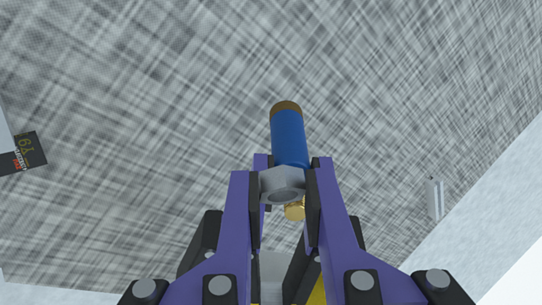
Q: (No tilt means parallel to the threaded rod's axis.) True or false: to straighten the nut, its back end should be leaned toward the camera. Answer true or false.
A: true
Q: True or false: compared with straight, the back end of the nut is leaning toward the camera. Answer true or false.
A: false
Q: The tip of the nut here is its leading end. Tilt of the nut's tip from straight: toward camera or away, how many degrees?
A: Toward, 25°
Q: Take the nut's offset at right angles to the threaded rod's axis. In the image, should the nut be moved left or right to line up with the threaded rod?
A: Right
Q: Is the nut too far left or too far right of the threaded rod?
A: left
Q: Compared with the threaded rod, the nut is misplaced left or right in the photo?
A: Left
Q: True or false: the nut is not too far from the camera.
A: True
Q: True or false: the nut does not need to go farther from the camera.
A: False
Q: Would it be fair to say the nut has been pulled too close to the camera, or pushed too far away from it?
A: pulled
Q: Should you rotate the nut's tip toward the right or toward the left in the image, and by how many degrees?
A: Toward the right, 4°
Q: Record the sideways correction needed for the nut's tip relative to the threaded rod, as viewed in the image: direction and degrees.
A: Right, 4°
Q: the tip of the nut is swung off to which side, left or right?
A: left
